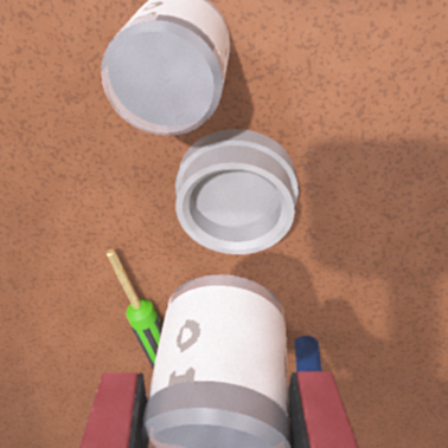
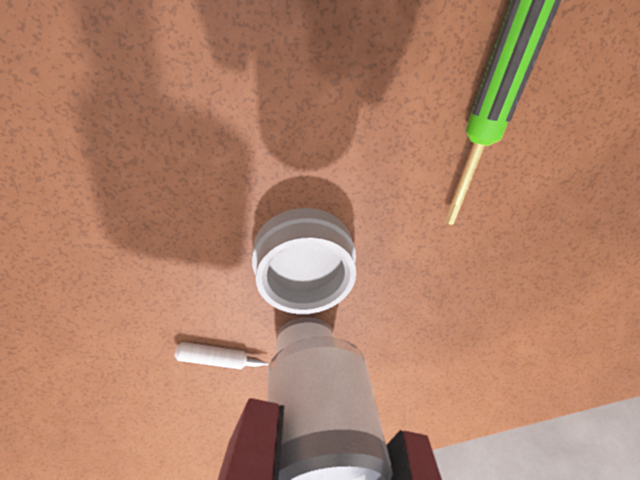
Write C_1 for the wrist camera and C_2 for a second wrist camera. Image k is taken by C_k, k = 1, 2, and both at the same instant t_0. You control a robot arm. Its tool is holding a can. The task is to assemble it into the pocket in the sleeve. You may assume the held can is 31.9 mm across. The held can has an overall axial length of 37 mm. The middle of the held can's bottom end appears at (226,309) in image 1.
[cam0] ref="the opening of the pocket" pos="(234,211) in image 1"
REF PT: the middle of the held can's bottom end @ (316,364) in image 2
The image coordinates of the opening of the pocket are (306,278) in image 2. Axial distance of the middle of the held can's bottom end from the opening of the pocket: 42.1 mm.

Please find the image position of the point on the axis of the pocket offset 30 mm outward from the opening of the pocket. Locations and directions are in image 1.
(229,276)
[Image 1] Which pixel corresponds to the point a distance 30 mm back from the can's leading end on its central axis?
(216,422)
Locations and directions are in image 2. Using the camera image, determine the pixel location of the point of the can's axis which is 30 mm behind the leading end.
(327,461)
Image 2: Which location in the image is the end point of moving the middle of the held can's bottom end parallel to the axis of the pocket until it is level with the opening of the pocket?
(306,278)
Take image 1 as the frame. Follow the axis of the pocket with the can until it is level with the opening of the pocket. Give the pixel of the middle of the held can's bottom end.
(233,211)
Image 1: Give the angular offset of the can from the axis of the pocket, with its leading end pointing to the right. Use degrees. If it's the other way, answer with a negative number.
0
